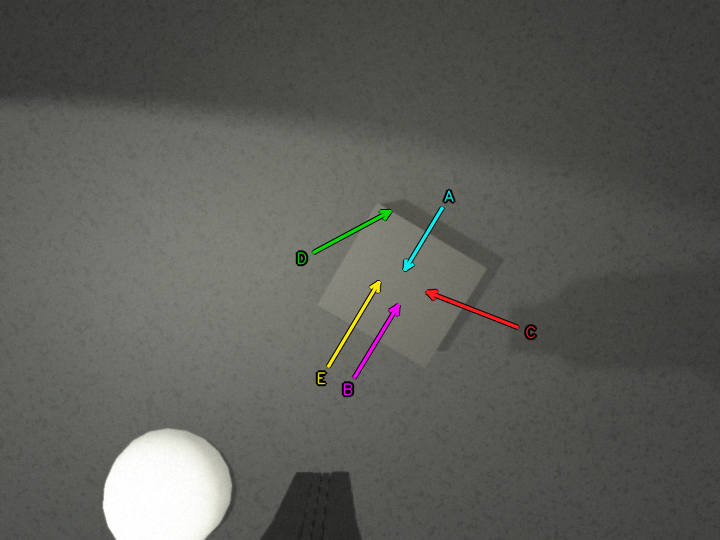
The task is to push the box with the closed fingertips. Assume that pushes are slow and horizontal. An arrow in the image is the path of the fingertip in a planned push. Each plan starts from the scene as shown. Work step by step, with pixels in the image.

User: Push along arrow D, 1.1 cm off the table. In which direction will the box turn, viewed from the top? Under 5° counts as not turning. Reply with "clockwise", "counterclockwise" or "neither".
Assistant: Center of mass: (399, 282)
Path: (314, 252) to (389, 211)
Looking along the push, its line passes 3.6 cm left of the center of mass.
Pushing on the left turns it clockwise.
Answer: clockwise

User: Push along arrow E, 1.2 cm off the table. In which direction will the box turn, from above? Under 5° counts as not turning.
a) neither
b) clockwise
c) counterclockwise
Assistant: Center of mass: (399, 282)
Path: (328, 366) to (378, 282)
Looking along the push, its line passes 0.9 cm left of the center of mass.
Pushing on the left turns it clockwise.
Answer: b
